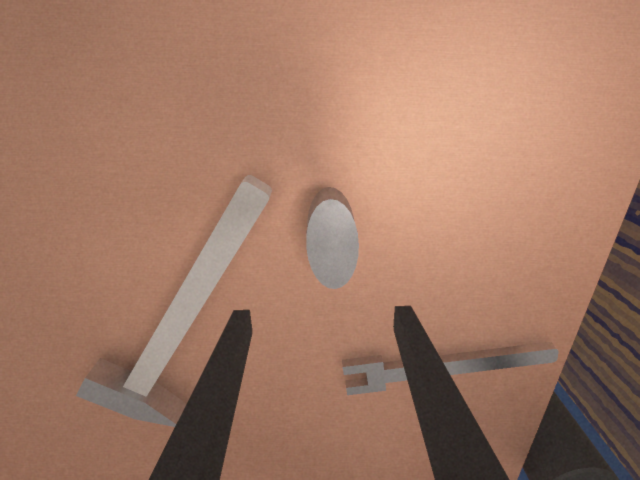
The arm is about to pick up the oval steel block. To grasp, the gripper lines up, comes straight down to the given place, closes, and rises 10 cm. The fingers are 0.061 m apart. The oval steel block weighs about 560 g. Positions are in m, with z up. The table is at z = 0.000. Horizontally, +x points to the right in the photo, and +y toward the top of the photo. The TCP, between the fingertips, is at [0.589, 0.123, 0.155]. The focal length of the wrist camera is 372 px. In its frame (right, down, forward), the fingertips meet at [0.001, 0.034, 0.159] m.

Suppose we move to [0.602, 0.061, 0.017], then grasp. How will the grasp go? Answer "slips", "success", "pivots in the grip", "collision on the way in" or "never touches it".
slips
